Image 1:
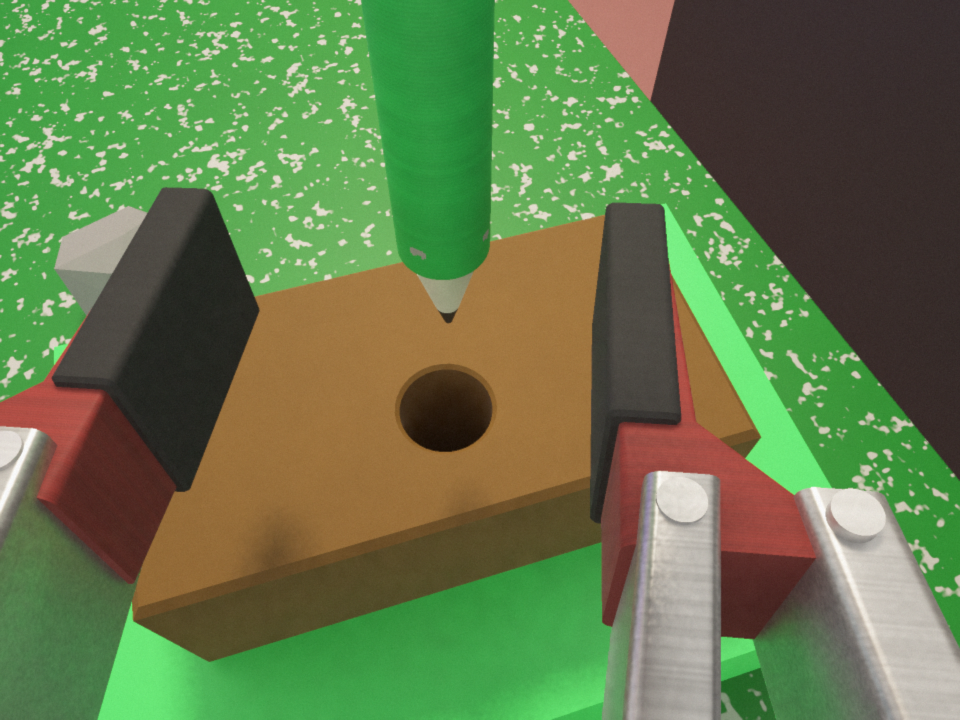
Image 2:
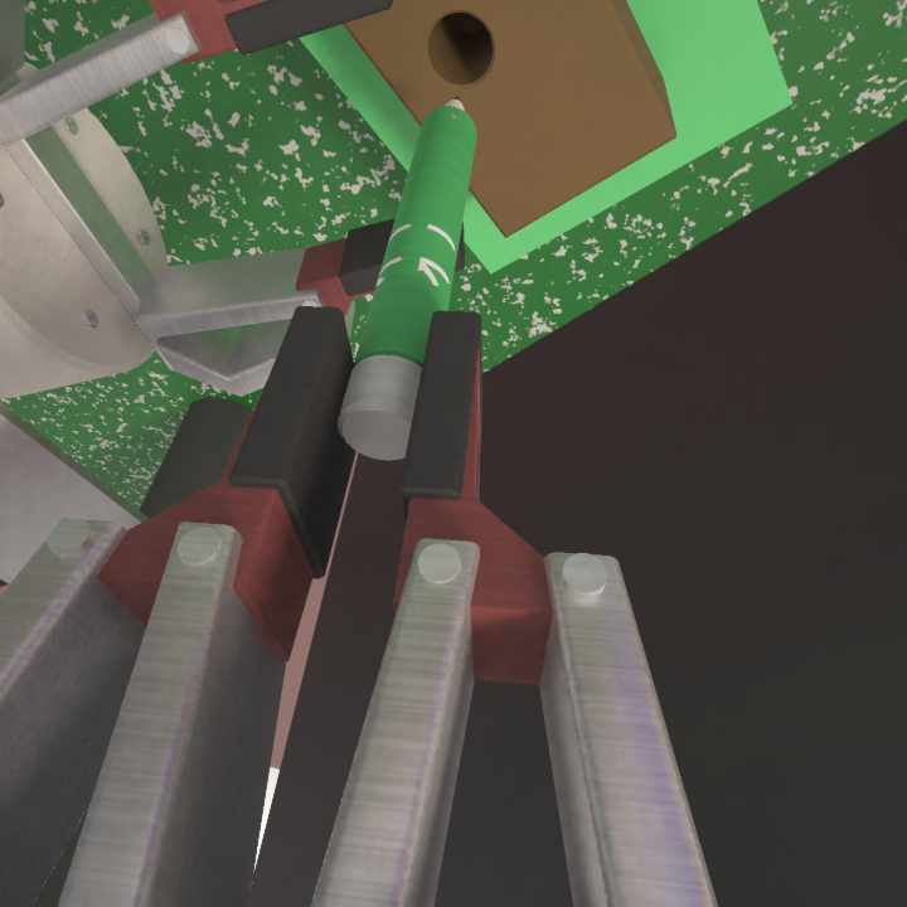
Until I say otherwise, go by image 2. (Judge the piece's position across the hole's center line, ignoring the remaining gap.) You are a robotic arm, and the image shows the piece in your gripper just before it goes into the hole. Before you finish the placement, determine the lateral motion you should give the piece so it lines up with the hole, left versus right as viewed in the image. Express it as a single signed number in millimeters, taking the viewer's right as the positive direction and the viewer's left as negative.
-2.2 mm
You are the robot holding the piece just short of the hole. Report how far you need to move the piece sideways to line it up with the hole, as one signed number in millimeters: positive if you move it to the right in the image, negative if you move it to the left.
-2.2 mm
